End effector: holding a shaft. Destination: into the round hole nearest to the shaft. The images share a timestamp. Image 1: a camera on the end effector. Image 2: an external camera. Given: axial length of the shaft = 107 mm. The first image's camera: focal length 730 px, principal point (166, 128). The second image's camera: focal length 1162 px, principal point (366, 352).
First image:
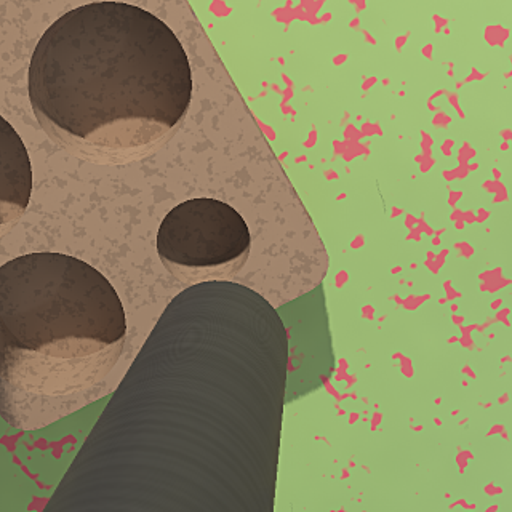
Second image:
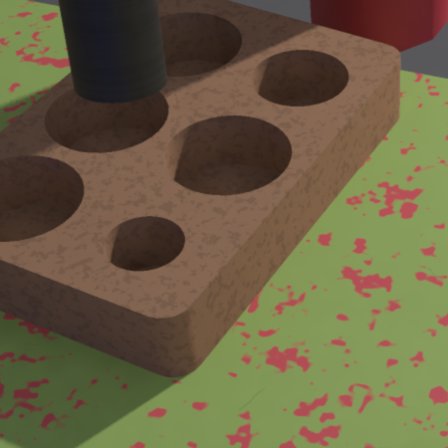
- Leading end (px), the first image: (221, 345)
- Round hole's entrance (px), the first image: (203, 243)
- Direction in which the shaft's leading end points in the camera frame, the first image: [0.20, -0.09, 0.98]
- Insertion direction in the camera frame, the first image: [0.05, -0.19, 0.98]
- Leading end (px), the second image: (120, 83)
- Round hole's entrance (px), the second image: (144, 243)
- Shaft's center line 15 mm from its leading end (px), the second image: (114, 41)
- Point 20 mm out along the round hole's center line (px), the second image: (136, 204)
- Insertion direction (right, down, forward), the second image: [0.01, 0.67, 0.74]
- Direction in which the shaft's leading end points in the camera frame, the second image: [0.01, 0.79, 0.61]
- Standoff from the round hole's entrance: 76.3 mm
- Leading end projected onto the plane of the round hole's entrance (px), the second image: (152, 247)
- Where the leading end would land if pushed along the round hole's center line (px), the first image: (216, 238)
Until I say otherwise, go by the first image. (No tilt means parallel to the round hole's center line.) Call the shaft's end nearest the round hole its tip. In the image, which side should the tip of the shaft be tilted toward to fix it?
Left
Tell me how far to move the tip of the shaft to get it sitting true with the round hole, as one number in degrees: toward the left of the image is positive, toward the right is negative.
9°
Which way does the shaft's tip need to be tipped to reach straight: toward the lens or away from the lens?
Toward the lens, by 6°.
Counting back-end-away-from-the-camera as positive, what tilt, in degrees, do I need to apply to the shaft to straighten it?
6 degrees
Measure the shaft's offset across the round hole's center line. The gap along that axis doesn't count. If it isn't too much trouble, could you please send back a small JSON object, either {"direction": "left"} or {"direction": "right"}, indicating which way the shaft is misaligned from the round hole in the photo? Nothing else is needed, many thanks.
{"direction": "right"}
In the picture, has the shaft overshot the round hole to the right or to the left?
It has overshot to the right.
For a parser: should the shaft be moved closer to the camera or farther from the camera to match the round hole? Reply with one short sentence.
It should be moved farther from the camera.
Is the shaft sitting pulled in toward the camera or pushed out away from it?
Pulled in toward the camera, 1.6 mm.
